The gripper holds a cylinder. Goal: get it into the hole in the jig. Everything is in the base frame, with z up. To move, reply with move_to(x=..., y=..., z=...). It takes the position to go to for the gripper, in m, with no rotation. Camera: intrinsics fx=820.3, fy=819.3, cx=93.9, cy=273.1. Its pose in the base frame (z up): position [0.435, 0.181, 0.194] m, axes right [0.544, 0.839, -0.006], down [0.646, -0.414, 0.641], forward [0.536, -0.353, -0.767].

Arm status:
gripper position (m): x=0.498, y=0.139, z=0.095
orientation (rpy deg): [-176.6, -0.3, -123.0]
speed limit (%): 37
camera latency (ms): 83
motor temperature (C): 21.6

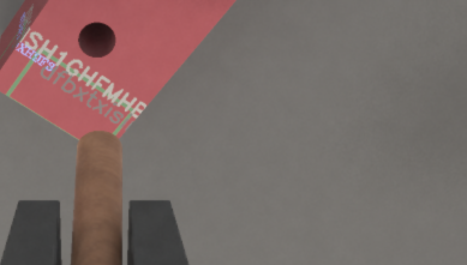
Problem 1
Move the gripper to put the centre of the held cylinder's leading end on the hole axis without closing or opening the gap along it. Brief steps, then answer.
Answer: Now at x=0.498, y=0.139, z=0.095
Move by x=0.001, y=-0.001, z=0.000
x: 0.498 + 0.001 = 0.499
y: 0.139 - 0.001 = 0.138
z: 0.095 + 0.000 = 0.095
Final answer: move_to(x=0.499, y=0.138, z=0.095)

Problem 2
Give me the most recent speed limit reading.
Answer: 37%
